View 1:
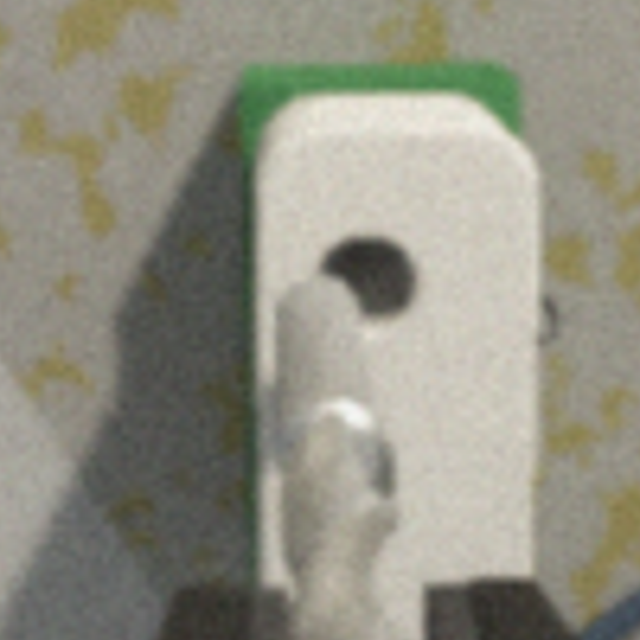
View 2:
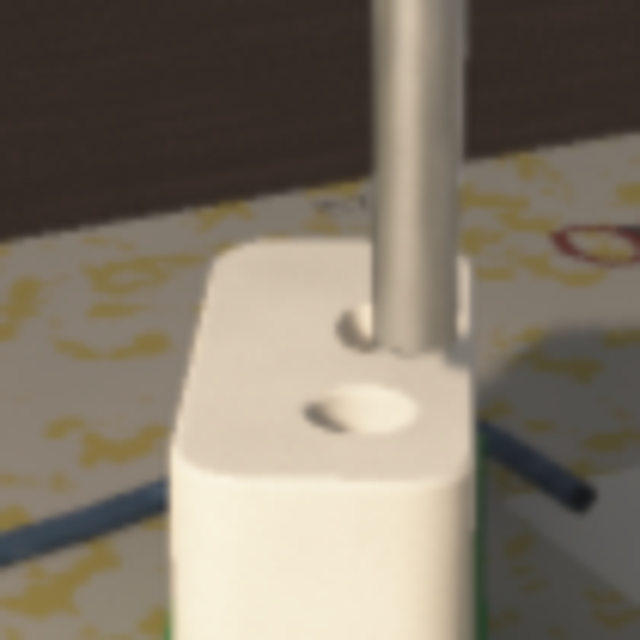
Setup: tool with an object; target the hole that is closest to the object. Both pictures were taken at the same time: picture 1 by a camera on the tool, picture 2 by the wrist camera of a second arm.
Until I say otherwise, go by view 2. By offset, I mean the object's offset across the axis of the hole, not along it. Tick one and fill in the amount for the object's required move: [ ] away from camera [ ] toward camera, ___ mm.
Toward camera, 1.2 mm
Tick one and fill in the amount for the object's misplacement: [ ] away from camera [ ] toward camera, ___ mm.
Away from camera, 1.2 mm
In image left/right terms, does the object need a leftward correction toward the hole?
Yes
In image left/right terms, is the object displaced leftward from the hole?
No
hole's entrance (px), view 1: (365, 285)
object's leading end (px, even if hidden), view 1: (316, 315)
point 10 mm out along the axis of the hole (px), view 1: (371, 310)
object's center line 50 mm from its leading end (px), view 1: (338, 504)
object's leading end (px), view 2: (414, 343)
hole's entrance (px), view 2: (359, 410)
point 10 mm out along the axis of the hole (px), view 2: (360, 315)
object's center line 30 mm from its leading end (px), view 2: (419, 46)
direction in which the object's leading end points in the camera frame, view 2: [-0.02, 0.93, 0.37]
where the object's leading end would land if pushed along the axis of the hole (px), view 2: (413, 405)
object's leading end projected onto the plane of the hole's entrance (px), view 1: (314, 298)
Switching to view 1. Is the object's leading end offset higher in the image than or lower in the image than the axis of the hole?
lower
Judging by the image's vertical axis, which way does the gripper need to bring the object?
Up
